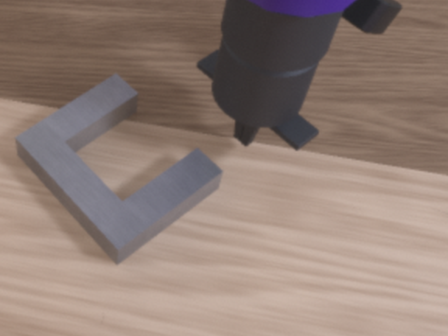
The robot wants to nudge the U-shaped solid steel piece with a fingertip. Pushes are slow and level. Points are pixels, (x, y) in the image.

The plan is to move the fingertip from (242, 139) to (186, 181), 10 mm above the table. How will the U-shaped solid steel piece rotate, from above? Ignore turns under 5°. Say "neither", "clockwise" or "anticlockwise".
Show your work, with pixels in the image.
In the image, it goes mostly left.
The center of mass is at (107, 169).
The push's line passes below the center of mass.
Pushing left, below the center of mass, turns it clockwise.
Answer: clockwise
